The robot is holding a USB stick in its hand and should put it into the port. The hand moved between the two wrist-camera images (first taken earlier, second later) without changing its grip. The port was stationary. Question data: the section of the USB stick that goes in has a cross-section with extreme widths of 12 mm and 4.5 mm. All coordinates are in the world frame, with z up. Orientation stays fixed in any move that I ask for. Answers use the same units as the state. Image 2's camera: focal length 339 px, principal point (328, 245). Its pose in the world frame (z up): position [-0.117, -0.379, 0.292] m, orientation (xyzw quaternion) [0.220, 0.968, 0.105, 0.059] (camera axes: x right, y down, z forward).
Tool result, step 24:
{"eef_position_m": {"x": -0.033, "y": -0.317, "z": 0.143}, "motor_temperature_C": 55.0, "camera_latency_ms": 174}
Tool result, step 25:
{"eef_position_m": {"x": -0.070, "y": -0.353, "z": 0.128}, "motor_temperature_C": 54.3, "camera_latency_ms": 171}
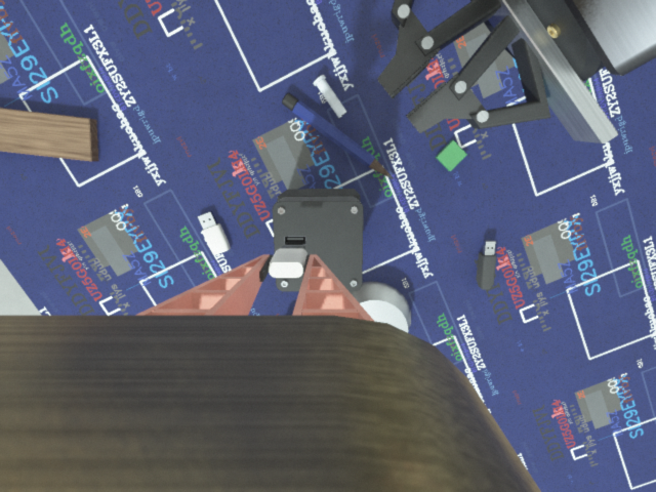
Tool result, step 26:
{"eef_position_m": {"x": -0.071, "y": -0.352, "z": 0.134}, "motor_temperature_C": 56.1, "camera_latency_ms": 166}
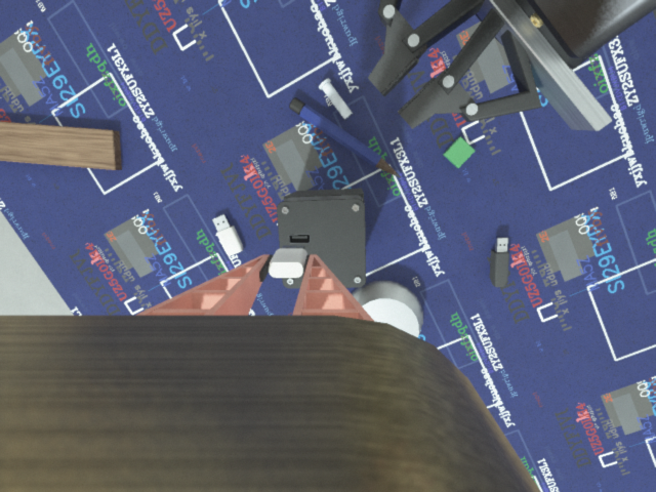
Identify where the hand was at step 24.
{"x": -0.033, "y": -0.317, "z": 0.143}
